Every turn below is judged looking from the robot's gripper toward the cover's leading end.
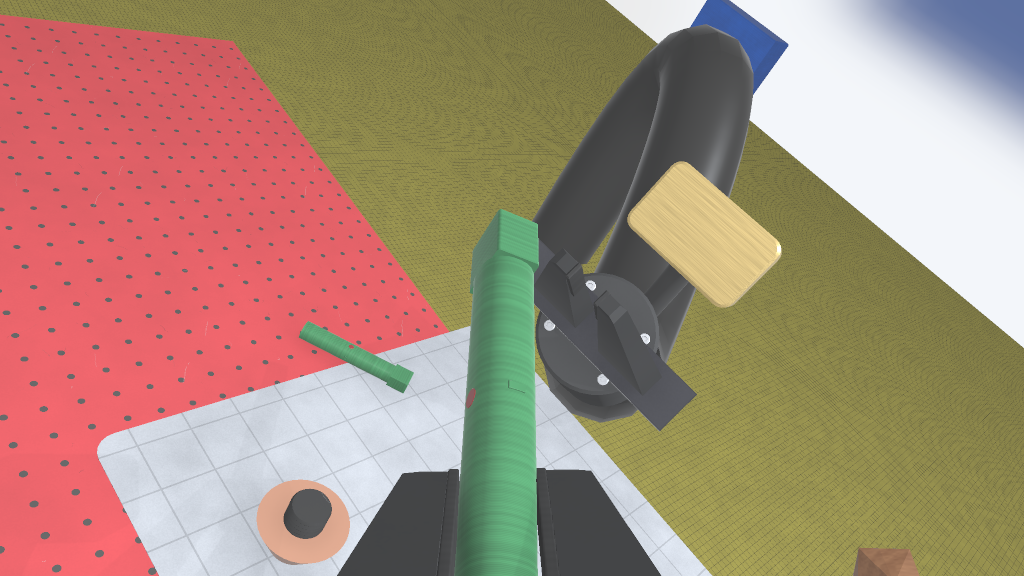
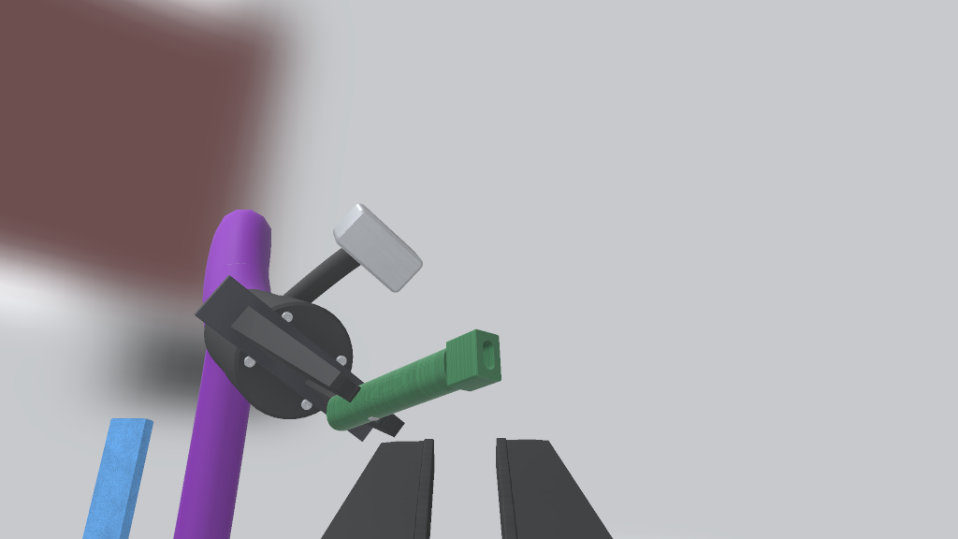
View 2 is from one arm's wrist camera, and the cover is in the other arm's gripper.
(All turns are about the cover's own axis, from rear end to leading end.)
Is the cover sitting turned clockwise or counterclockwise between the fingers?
clockwise
